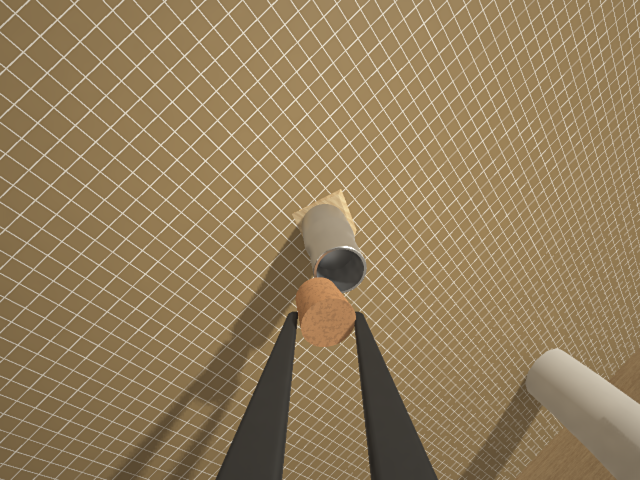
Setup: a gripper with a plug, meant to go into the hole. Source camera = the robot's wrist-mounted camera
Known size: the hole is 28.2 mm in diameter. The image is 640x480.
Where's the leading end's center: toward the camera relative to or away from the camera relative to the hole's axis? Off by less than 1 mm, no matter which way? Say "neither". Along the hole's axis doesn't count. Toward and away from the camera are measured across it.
Away
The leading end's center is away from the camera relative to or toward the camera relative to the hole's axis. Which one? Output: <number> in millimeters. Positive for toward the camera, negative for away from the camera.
-12
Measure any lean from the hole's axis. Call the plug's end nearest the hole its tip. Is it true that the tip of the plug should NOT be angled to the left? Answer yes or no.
yes
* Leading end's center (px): [316, 296]
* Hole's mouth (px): [340, 271]
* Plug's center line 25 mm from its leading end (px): [327, 320]
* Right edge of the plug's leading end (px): [336, 289]
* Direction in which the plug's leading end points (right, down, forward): [-0.24, -0.34, 0.91]
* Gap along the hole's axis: 2 mm
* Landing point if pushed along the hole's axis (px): [316, 294]
